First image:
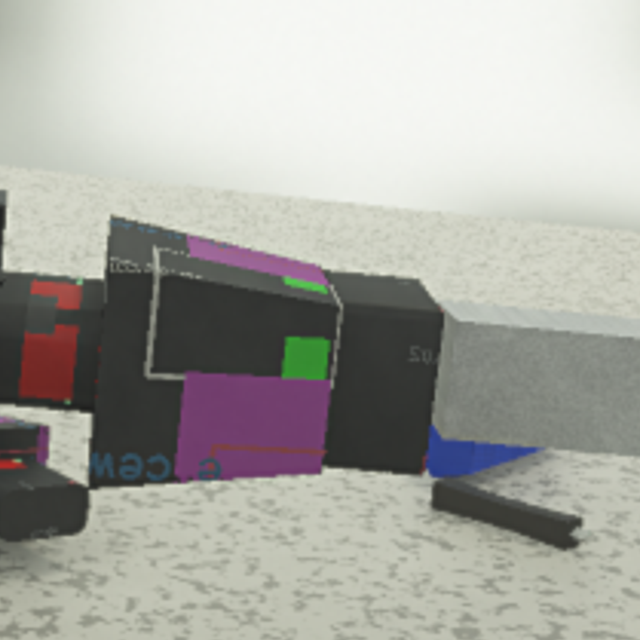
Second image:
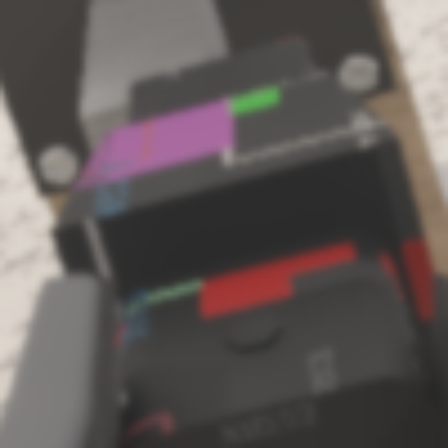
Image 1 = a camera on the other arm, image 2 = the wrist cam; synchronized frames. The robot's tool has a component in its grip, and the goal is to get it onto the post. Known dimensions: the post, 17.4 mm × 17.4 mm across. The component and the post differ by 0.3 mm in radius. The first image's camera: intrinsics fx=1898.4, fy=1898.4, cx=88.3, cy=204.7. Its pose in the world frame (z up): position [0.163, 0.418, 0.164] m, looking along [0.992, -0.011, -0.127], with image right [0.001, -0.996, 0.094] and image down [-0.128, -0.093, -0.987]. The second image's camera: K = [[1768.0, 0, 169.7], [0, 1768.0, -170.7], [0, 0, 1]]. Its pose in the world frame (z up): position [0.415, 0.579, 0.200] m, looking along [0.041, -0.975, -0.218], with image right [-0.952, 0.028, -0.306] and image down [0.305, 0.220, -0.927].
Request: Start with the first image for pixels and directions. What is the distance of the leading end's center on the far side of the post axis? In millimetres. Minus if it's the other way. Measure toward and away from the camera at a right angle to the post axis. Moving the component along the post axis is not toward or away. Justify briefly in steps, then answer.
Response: The first image: leading end at (421, 374), post at (439, 367)
The second image: leading end at (238, 141), post at (163, 156)
Let g be the gap along the axis, d the offset away from the first image's camera, and s the offset downward in the first image
s ≈ 1.3 mm
In the first image it looks 2.5 mm out along the axis: 0.98 g + 0.18 d = 2.5
In the second image it looks 9.7 mm across the axis (right is positive): -0.88 d + 0.47 s = 9.7
Solving: g = 4.4 mm, d = -10.3 mm
So: -10.3
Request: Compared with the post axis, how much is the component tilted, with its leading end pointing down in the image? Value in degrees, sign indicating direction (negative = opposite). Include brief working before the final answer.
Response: Leading end at (421, 374)
50 mm back along its center line: (72, 341)
If it were straight, that would be at (72, 341)
The difference has a component of 0.7 px down in the image
At about 7.02 px/mm, that's 0.7 / 7.02 = 0.1 mm
Its rear end leans asin(0.1 / 50) = 0° that way
So: 0
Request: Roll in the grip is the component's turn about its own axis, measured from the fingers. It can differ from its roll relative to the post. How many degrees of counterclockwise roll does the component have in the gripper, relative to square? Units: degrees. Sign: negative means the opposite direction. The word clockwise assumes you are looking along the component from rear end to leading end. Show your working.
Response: Across its leading end, its midline runs from (411, 454) to (431, 293)
Square in the fingers, that would run from (408, 445) to (434, 300)
So it's rolled about 15° counterclockwise
So: 15
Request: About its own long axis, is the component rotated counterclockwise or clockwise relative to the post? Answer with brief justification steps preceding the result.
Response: Across its leading end, its midline runs from (411, 454) to (431, 293)
Matched to the post, that would run from (411, 455) to (431, 292)
So it's rolled about 2° clockwise
So: Clockwise
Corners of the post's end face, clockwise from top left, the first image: (436, 299), (456, 320), (442, 438), (423, 410)
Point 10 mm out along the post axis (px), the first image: (372, 360)
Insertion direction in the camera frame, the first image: [1.00, 0.10, -0.01]
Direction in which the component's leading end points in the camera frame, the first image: [1.00, 0.09, 0.00]
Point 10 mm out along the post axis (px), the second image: (163, 188)
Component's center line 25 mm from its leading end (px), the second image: (250, 227)
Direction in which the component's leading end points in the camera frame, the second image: [-0.02, -0.22, 0.97]
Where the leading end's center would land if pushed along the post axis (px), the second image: (236, 128)
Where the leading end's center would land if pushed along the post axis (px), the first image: (452, 377)
